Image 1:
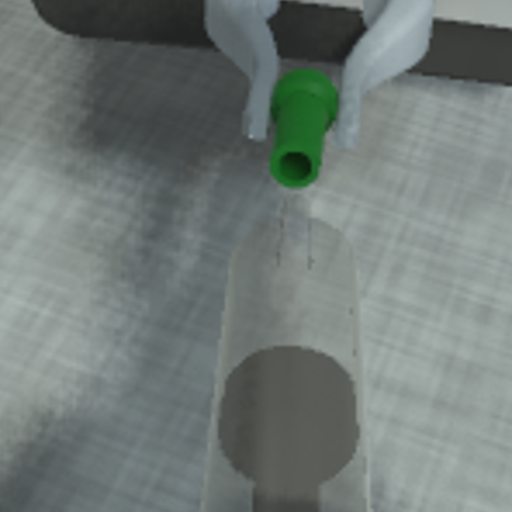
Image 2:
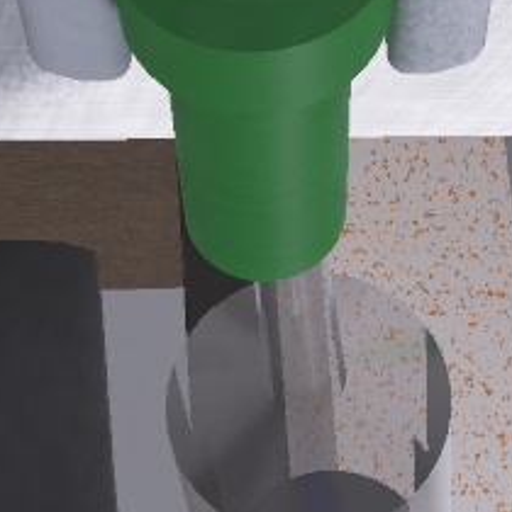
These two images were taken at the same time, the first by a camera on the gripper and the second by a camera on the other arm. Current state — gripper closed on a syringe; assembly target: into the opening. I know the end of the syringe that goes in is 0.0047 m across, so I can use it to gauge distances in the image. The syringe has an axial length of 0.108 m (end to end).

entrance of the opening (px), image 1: (294, 166)
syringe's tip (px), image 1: (296, 205)
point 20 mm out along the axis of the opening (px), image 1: (283, 239)
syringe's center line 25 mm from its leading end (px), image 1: (293, 296)
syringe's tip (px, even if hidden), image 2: (287, 238)
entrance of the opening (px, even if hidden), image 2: (265, 206)
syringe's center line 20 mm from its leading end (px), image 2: (309, 406)
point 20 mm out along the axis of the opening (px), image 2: (273, 366)
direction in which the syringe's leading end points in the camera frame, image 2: [-0.05, -0.64, -0.77]
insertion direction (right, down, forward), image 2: [0.00, -0.58, -0.82]
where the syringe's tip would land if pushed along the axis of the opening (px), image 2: (285, 168)
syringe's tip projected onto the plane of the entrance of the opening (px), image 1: (300, 178)

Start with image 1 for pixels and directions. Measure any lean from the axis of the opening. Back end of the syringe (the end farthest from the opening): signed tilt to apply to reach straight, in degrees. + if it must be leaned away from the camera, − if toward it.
4°

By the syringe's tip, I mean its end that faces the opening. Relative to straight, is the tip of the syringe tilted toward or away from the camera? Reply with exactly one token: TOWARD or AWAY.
AWAY

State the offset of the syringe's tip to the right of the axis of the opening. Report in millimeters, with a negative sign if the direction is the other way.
1.0

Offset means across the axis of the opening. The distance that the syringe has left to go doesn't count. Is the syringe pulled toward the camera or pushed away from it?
pushed

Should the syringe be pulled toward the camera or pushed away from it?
pulled

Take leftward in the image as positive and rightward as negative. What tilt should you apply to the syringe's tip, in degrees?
-3°

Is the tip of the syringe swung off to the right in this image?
No.
